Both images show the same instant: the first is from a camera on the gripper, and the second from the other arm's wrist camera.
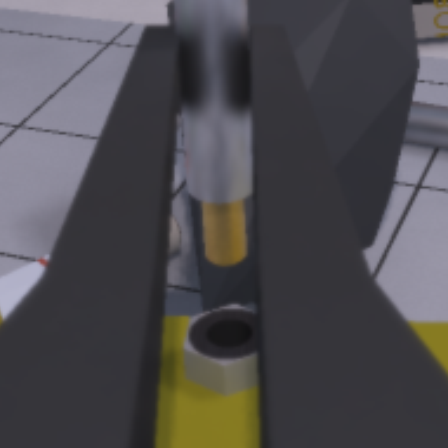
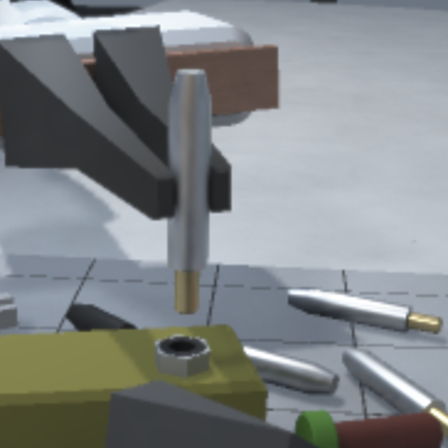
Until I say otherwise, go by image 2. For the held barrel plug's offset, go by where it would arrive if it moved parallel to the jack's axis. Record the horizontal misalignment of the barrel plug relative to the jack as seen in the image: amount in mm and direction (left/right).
0.8 mm right

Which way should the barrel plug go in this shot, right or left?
It should go left.

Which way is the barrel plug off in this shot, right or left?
It's off to the right.

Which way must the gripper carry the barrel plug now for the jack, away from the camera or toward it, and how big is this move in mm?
Away from the camera, 2.9 mm.

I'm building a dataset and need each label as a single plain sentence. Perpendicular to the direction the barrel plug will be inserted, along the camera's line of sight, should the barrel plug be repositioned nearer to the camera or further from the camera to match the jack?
It should be repositioned further from the camera.
